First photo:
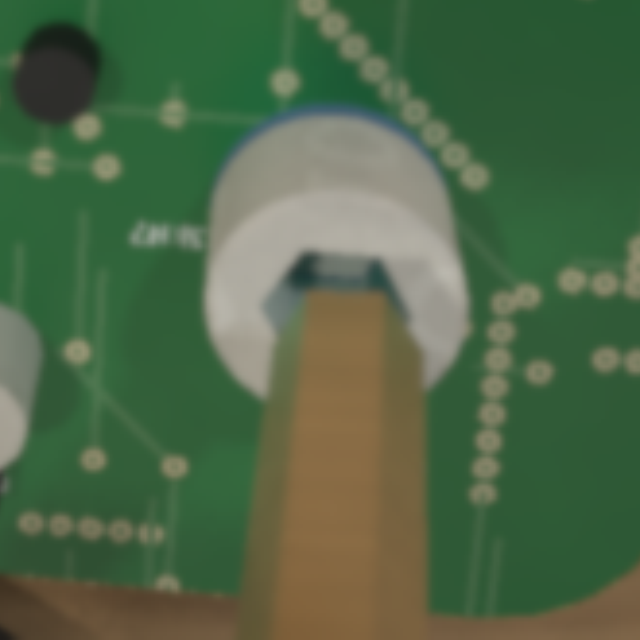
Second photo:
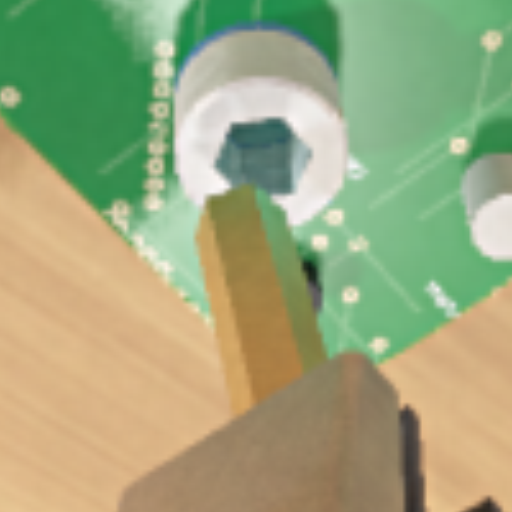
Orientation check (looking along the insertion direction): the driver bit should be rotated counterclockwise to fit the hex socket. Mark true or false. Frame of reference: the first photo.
False
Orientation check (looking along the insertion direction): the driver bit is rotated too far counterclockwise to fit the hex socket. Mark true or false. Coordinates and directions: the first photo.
True
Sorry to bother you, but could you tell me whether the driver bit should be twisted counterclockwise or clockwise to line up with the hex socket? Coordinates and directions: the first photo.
Clockwise
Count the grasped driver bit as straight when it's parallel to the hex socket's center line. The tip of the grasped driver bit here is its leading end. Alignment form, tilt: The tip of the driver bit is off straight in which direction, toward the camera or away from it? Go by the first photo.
The tip is off straight by 3° toward the camera.
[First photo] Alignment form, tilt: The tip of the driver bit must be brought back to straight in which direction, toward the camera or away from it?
The tip must be brought back 3° away from the camera.
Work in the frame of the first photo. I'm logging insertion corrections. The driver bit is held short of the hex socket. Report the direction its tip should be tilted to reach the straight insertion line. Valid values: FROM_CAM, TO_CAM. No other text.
FROM_CAM
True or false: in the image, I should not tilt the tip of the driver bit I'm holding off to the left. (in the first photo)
False
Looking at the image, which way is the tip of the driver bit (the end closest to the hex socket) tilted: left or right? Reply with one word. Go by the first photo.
right
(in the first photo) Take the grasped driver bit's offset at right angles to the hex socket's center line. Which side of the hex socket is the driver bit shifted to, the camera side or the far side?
The camera side, 2.4 mm.
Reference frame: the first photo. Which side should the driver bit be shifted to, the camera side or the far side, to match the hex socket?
The far side, 2.4 mm.
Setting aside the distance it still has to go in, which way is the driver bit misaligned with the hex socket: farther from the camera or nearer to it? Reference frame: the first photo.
Nearer
